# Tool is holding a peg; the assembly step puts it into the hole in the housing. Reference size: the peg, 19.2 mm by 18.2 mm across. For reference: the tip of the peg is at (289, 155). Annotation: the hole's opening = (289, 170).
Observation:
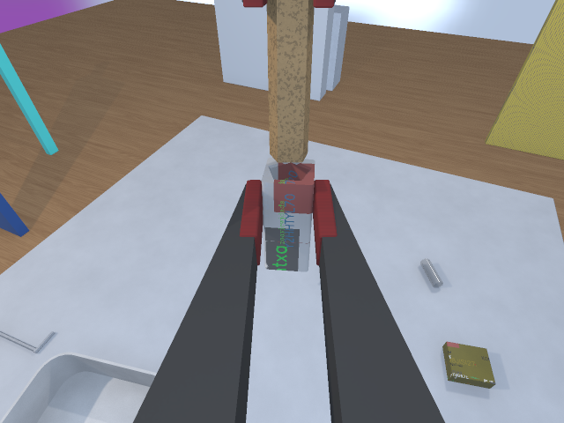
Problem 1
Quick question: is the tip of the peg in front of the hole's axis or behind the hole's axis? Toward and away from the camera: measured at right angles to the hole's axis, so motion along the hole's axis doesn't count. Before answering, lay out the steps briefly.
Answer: Leading end at (289, 155), hole at (289, 170)
Gap along the axis ≈ 5.0 mm
Pushed straight in, it lands at (288, 164)
Its miss has a component of 5.5 px away from the viewer
Scale that way ≈ 0.96 px/mm
Offset = 5.5 / 0.96 = 5.7 mm
So: Behind
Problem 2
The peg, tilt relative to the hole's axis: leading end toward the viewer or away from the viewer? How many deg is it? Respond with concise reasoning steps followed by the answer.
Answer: If it were straight, the peg would be seen about 64° from end-on
It's seen about 68° from end-on
Its back end leans 68 - 64 = 4° away from the viewer, so its leading end points toward the viewer
So: Toward, 4 deg
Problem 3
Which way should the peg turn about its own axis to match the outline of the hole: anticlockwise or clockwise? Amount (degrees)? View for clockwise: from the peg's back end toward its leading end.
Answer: Clockwise, 8 deg
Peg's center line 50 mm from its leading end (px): (290, 42)
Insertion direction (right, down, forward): [0.00, 0.81, 0.59]
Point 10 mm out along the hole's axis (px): (289, 151)
